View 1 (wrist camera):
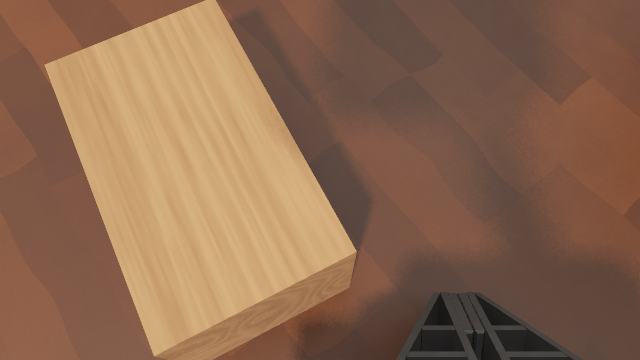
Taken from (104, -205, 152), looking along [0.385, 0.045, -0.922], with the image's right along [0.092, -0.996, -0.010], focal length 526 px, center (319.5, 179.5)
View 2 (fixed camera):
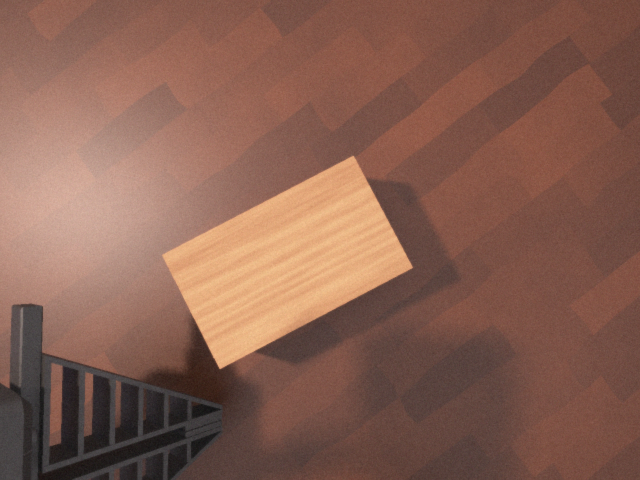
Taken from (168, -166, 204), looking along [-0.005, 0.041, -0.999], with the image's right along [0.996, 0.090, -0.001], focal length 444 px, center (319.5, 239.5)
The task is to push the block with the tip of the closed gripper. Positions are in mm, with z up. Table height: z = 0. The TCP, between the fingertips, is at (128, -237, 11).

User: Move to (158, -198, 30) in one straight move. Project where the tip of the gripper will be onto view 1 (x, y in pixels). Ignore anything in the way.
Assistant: (314, 169)

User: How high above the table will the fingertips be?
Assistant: 30 mm

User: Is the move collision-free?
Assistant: No
